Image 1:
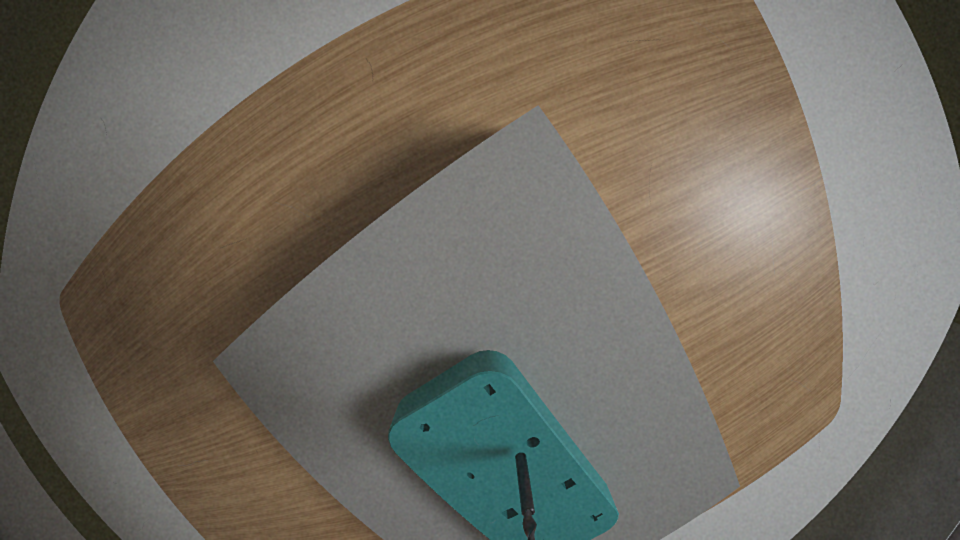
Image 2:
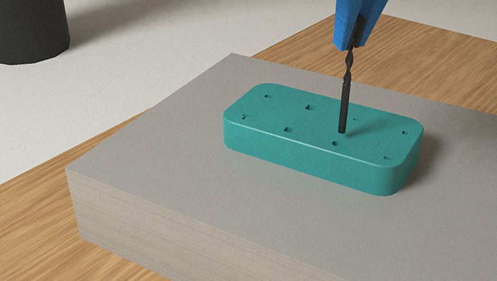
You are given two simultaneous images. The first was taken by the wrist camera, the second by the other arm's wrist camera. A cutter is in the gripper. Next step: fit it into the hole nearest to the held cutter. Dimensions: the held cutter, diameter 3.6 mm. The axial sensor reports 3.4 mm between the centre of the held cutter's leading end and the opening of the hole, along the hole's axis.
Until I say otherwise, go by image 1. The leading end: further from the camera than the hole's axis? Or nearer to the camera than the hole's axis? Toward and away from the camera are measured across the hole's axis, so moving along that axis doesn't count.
further

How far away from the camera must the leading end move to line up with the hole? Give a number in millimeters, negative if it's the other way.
-2

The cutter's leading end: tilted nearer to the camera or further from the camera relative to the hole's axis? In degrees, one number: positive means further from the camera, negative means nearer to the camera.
1

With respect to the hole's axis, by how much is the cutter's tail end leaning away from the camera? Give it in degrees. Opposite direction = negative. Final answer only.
-1
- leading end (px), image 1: (520, 456)
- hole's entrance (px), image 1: (533, 442)
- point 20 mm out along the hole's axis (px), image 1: (541, 482)
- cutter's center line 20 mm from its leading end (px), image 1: (526, 498)
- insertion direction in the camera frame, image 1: [0.00, -0.20, 0.98]
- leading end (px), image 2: (341, 132)
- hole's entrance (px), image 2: (336, 143)
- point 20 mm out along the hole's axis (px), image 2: (339, 106)
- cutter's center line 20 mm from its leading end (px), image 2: (345, 94)
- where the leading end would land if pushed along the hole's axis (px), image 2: (341, 138)
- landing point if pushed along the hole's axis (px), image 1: (519, 449)
